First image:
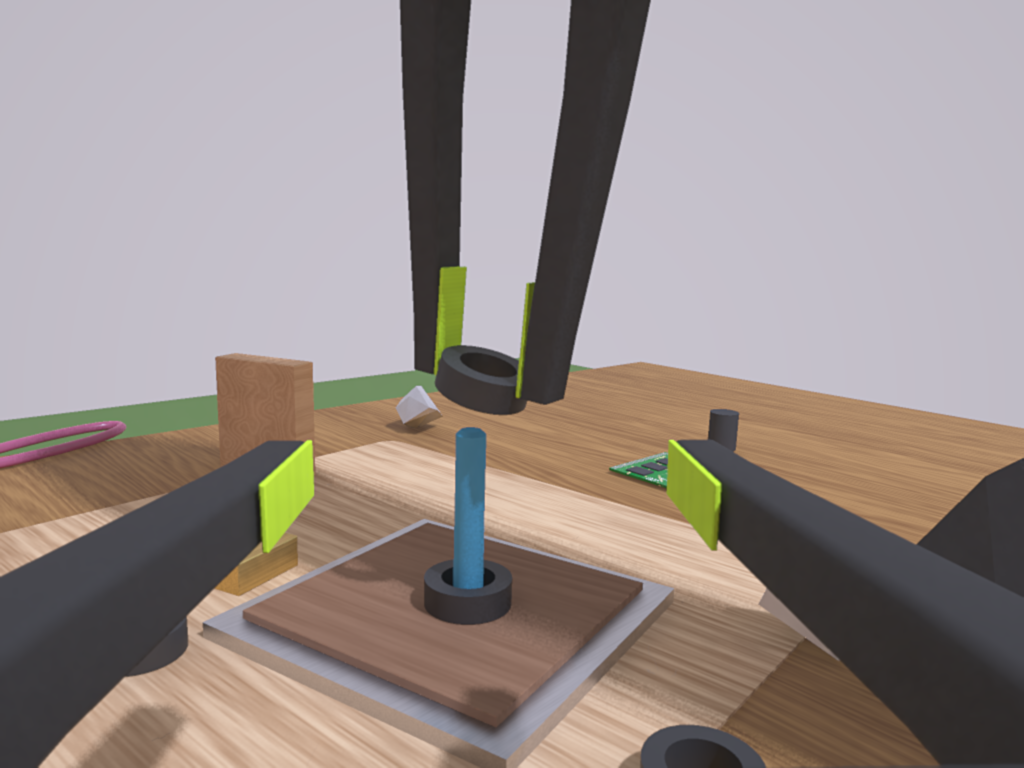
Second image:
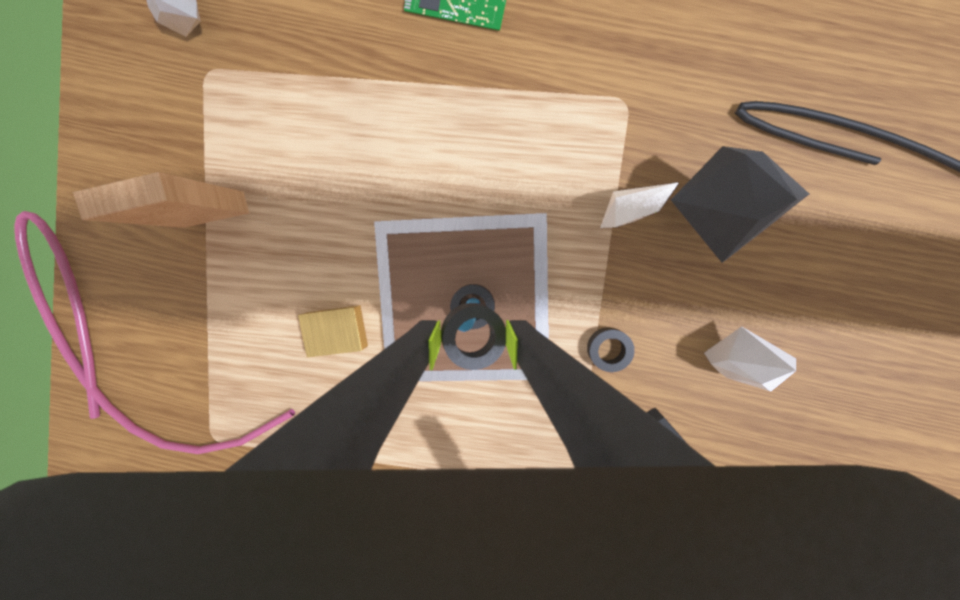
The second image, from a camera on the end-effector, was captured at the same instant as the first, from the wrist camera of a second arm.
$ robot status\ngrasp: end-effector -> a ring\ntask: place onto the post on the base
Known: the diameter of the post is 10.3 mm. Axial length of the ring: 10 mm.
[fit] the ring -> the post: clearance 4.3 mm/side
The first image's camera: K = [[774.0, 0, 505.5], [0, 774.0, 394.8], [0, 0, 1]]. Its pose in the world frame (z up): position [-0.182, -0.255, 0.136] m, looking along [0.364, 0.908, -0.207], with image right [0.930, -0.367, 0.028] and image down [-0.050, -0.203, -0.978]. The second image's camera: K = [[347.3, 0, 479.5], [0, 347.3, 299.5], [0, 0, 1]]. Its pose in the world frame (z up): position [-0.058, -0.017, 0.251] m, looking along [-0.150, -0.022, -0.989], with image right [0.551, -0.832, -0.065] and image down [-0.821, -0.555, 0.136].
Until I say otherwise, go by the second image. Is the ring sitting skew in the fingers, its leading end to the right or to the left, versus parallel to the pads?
Left

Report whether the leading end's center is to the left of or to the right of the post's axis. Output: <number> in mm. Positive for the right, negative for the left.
+5

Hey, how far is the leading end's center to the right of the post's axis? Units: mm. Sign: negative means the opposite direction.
+5

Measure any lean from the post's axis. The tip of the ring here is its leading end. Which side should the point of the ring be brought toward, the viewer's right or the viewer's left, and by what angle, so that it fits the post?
The viewer's right, 17°

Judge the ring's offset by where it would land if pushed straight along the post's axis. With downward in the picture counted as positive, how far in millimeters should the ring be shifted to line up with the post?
-2 mm

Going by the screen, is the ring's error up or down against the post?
The error is down on the screen.
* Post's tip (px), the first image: (471, 429)
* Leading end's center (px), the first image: (480, 393)
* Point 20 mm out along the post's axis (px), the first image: (472, 370)
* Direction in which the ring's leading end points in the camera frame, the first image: [-0.26, 0.89, 0.37]
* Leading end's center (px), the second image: (471, 333)
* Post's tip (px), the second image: (463, 323)
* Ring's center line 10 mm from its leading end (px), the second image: (475, 338)
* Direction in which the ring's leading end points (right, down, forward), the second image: [-0.23, -0.14, 0.96]
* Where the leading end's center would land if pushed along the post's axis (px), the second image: (473, 327)
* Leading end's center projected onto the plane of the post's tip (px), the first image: (479, 433)
